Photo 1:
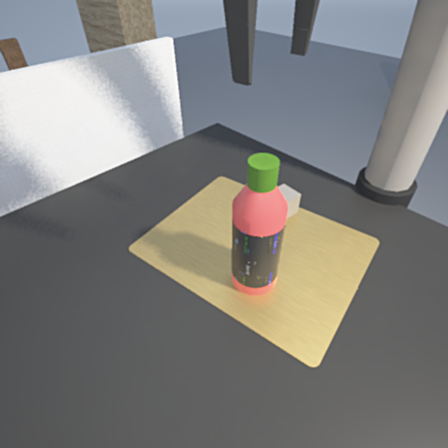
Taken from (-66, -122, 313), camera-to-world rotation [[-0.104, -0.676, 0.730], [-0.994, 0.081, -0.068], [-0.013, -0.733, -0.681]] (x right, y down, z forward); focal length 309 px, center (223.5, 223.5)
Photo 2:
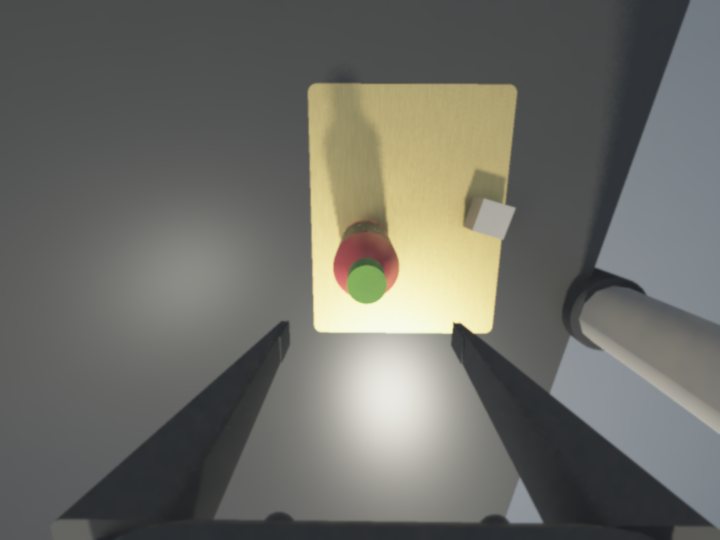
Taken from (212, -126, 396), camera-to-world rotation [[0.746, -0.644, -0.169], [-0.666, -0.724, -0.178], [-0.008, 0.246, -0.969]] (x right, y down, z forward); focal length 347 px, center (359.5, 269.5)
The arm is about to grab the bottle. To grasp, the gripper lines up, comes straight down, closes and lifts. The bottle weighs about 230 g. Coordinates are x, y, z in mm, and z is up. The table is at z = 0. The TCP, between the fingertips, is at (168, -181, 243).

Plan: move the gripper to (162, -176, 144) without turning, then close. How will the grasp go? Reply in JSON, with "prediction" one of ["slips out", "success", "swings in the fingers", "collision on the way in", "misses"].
{"prediction": "success"}

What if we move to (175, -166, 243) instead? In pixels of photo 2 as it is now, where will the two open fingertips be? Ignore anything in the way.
(278, 302) and (443, 303)

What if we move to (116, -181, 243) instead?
(215, 396) and (369, 397)

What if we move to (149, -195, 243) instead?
(283, 376) and (440, 377)

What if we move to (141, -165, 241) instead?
(228, 342) and (386, 343)

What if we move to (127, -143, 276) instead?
(128, 365) and (327, 367)

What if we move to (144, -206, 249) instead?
(288, 403) and (447, 405)
